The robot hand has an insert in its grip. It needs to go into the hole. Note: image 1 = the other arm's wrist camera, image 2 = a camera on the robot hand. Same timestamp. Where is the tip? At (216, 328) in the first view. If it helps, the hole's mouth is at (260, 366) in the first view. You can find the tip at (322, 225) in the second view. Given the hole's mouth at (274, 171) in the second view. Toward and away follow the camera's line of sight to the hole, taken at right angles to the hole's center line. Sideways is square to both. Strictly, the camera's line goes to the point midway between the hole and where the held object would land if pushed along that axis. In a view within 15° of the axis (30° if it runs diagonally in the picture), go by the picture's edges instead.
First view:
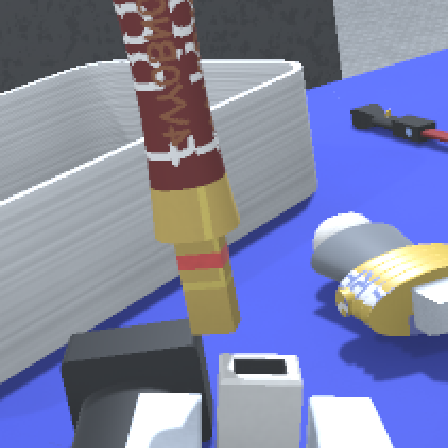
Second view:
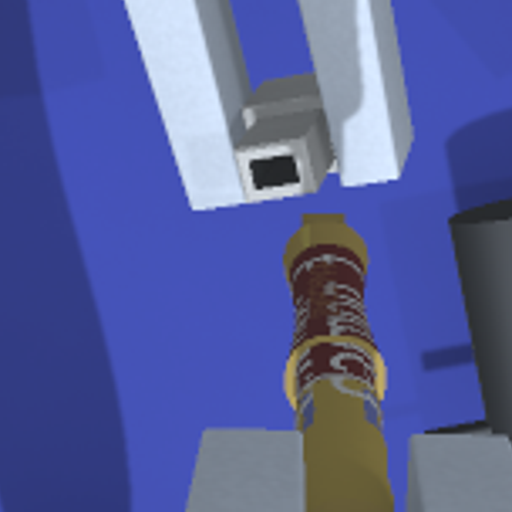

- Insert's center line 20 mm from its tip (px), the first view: (180, 138)
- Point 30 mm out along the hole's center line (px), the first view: (274, 55)
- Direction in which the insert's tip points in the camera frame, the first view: [0.18, 0.94, 0.30]
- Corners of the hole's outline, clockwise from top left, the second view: (249, 161), (292, 154), (298, 181), (256, 188)
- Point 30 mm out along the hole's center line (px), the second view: (205, 275)
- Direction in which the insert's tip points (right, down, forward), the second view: [-0.01, -0.26, 0.97]
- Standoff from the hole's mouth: 1 mm
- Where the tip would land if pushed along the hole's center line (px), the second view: (324, 222)
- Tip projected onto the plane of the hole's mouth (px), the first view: (216, 336)
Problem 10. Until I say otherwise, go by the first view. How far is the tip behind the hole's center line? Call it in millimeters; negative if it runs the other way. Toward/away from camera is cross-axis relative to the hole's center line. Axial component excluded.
6
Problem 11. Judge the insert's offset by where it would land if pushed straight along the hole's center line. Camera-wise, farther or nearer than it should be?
Farther
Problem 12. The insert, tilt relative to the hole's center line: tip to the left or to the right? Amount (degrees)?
Right, 12°
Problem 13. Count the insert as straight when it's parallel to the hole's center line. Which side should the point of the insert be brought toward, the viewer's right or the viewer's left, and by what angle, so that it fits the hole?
The viewer's left, 12°
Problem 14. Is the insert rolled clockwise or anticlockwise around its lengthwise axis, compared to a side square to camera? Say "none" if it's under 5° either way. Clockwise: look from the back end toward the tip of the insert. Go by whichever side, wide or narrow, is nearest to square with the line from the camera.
Clockwise
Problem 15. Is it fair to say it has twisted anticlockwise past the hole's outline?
No
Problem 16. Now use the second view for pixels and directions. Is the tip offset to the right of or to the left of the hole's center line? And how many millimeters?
Right, 7 mm
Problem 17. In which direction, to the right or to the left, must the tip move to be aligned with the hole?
Left
